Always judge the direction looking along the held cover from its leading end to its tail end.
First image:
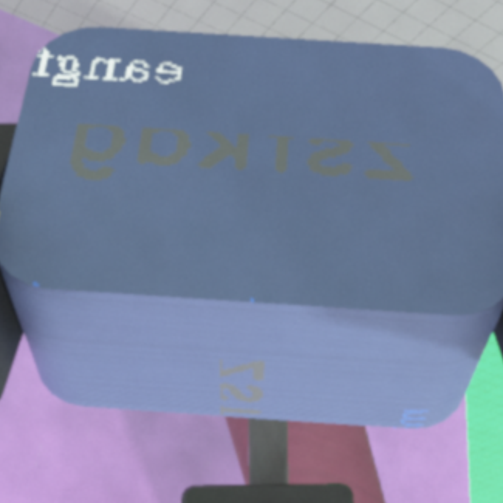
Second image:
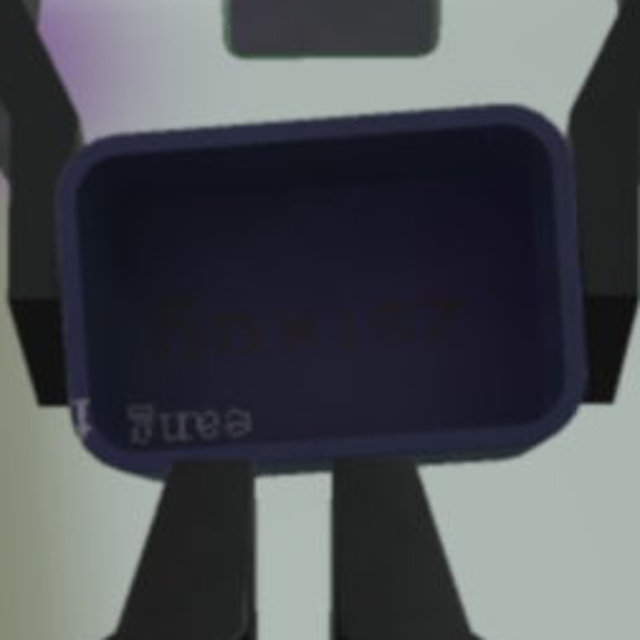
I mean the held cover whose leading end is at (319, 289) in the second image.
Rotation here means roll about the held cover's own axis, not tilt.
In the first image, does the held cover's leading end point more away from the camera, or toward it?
away

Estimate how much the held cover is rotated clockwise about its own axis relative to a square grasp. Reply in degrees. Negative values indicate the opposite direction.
-4
